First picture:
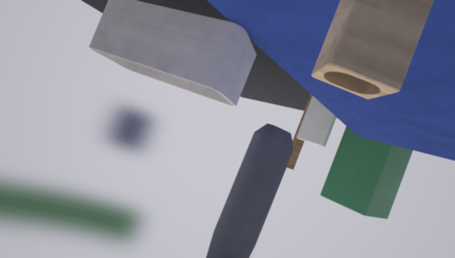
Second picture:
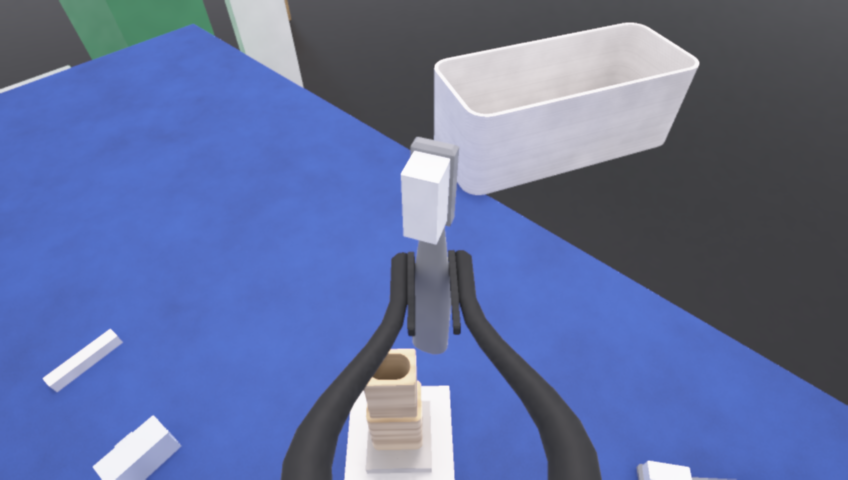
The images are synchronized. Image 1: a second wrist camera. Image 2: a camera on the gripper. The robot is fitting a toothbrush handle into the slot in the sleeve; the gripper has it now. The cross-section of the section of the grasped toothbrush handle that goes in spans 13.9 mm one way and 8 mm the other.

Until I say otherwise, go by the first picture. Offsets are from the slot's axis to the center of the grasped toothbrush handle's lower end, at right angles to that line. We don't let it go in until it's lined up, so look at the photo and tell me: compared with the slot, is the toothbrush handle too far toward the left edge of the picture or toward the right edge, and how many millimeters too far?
Toward the left edge, 16 mm
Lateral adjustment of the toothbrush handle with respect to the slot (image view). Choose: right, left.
Right
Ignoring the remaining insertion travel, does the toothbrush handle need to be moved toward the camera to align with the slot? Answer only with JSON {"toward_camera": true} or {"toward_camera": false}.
{"toward_camera": false}
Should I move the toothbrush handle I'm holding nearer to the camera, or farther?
I should move it farther.
